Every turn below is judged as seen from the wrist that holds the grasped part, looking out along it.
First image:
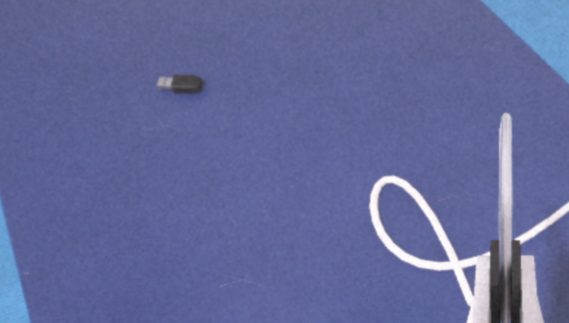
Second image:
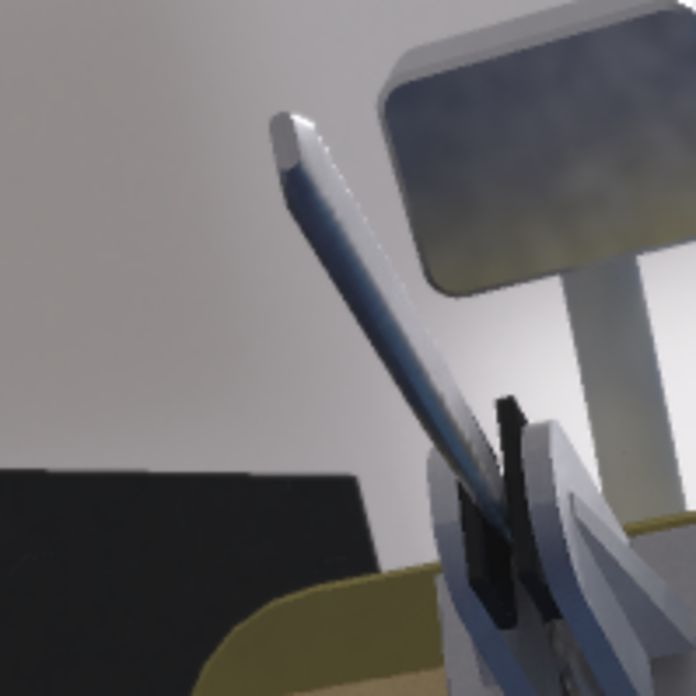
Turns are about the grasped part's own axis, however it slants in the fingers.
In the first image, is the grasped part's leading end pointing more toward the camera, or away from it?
away
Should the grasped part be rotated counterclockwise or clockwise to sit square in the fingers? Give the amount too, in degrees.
6 degrees counterclockwise
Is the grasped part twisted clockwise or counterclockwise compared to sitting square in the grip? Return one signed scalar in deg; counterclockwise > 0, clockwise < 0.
-6
